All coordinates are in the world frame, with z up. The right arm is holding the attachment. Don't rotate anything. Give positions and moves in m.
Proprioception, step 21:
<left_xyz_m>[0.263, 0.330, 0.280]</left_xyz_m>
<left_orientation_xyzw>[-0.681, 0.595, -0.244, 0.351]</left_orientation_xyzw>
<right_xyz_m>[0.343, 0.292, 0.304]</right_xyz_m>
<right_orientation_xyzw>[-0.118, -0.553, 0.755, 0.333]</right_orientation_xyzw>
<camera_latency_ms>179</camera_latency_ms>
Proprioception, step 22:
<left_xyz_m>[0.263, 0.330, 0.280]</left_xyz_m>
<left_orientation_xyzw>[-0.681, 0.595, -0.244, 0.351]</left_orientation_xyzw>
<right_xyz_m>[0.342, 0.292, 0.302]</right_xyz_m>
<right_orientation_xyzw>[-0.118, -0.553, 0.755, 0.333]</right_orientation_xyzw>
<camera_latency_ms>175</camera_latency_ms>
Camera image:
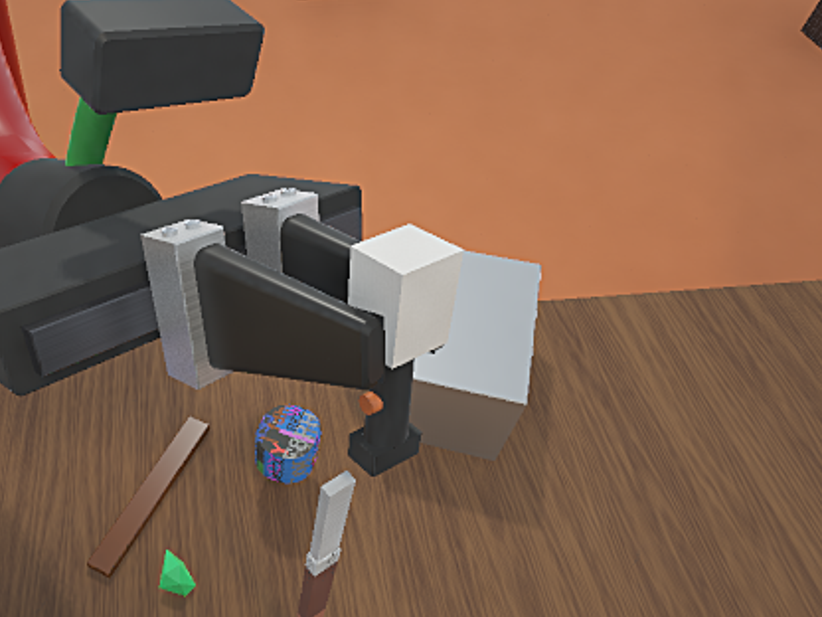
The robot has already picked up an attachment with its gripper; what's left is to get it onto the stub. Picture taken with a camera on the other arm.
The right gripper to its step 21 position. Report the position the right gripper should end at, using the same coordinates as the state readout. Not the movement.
[0.343, 0.292, 0.304]

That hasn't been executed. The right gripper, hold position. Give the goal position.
[0.342, 0.292, 0.302]

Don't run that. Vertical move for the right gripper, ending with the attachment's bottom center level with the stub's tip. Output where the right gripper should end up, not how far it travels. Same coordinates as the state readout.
[0.342, 0.292, 0.288]
